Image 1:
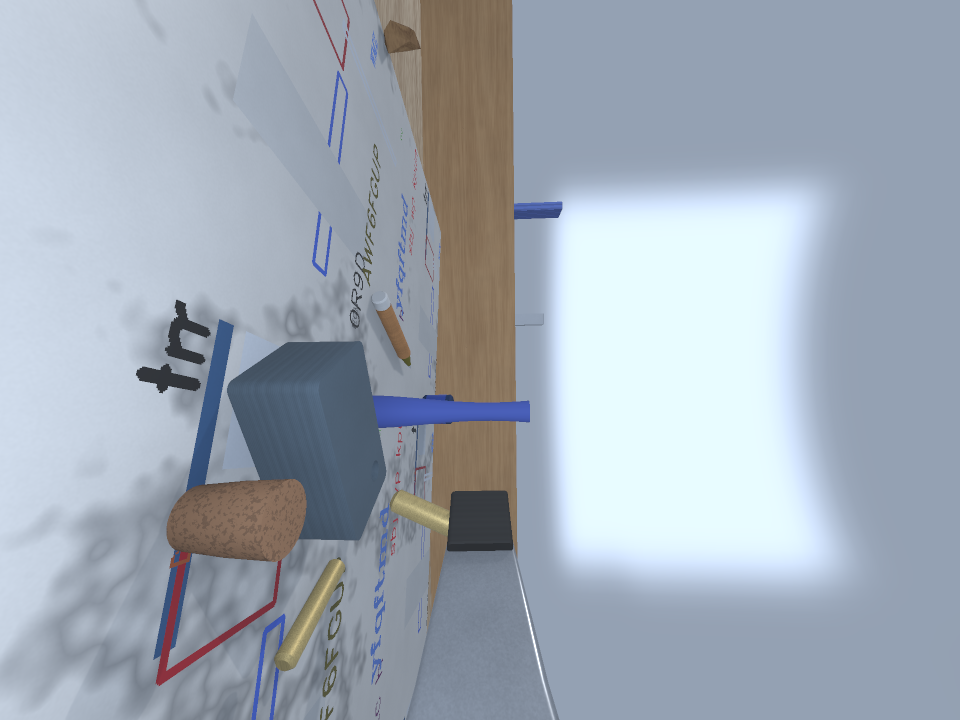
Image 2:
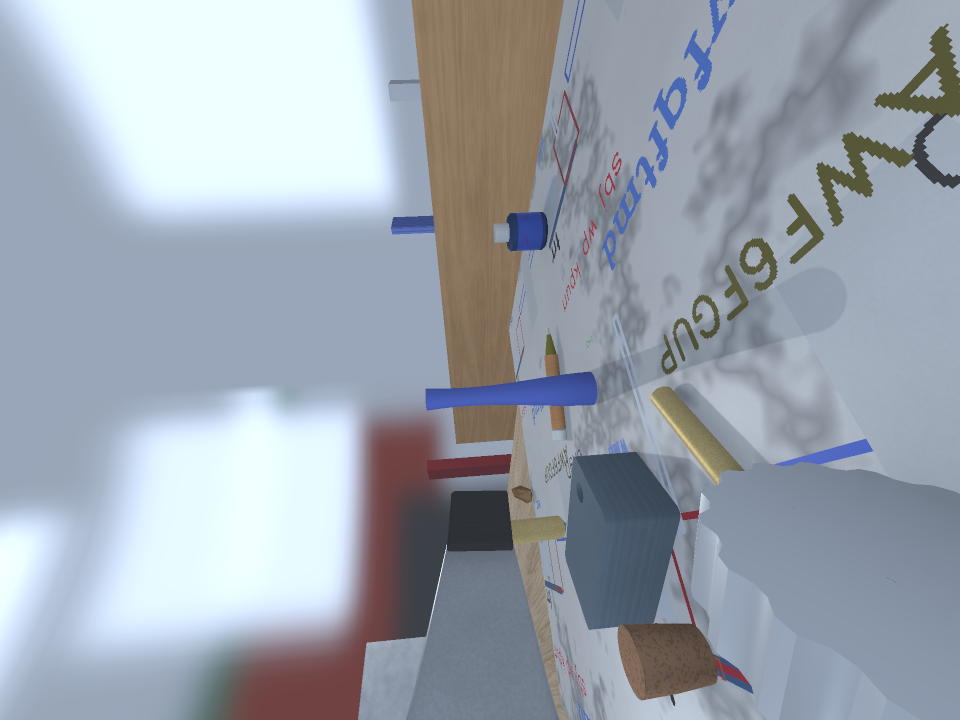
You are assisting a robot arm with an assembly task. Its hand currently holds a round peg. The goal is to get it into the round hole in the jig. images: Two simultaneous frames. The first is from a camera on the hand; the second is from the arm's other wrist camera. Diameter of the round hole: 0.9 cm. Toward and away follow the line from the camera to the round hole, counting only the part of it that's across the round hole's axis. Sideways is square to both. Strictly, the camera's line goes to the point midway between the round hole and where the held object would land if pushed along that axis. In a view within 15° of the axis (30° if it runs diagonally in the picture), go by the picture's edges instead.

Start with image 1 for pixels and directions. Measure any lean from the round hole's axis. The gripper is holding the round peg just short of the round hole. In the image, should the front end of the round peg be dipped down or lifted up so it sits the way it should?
down
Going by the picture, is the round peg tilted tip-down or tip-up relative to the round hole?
tip-up
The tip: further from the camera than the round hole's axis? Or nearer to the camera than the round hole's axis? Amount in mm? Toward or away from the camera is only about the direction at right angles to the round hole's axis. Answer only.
12.6 mm nearer
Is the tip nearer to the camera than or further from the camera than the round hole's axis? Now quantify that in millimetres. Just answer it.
12.6 mm nearer
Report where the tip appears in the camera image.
x=393, y=498
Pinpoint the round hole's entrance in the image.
x=375, y=471
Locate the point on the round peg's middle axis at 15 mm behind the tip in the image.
x=428, y=514
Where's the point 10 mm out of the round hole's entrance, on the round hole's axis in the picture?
x=397, y=471
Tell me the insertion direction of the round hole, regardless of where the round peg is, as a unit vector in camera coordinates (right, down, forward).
[-1.00, 0.01, 0.06]
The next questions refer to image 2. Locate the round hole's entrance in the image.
x=579, y=492
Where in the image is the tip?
x=561, y=526
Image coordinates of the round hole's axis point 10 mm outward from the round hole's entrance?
x=557, y=494
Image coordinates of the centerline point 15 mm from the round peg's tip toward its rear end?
x=530, y=530
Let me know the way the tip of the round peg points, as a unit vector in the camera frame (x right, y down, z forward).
[0.92, 0.08, 0.38]
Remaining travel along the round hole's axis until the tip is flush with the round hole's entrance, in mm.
12.9 mm
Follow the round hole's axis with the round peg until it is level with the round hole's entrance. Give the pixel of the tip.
x=592, y=523
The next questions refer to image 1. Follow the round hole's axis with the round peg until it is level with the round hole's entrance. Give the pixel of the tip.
x=361, y=498
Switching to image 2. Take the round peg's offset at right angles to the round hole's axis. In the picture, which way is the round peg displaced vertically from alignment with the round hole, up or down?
Down
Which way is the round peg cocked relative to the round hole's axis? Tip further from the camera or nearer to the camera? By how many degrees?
21 degrees further
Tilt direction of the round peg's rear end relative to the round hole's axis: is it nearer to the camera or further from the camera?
nearer
